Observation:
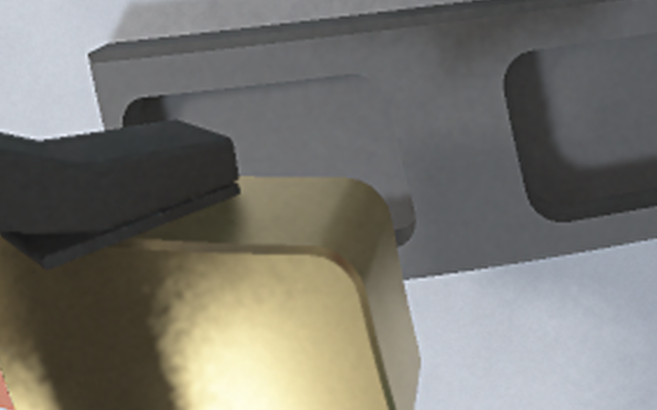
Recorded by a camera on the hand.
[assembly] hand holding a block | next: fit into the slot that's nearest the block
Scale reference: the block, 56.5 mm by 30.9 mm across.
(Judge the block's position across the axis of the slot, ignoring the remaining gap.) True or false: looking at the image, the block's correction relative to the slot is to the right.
False

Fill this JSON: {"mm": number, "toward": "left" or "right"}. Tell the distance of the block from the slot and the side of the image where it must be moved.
{"mm": 8.3, "toward": "left"}

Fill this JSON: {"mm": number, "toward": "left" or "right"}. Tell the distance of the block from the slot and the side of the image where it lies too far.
{"mm": 8.3, "toward": "right"}

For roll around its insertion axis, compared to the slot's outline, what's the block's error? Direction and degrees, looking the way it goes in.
Clockwise 6°

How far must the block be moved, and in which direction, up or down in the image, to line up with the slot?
1.8 mm down
